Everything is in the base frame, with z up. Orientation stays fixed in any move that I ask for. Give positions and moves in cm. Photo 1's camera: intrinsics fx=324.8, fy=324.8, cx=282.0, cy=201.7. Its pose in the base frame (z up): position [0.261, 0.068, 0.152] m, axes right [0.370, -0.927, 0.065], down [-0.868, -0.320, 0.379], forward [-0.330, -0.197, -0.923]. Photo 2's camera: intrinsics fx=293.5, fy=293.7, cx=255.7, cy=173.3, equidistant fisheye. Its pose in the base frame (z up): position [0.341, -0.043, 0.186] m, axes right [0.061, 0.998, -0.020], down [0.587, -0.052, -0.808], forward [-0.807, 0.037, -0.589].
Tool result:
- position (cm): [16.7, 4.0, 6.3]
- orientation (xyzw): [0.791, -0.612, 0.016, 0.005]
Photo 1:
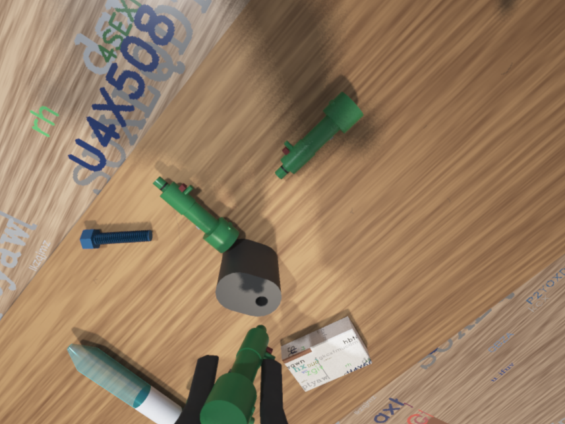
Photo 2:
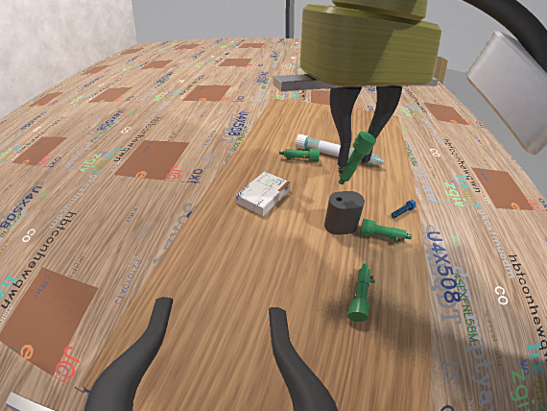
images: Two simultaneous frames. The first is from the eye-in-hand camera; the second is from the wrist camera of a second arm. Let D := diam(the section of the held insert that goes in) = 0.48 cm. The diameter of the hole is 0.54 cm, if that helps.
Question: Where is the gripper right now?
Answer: [16.7, 4.0, 6.3]
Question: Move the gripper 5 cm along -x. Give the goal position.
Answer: [11.7, 4.0, 6.3]
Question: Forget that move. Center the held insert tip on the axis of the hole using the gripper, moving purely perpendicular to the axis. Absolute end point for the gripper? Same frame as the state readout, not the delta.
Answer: [16.9, 4.0, 6.3]
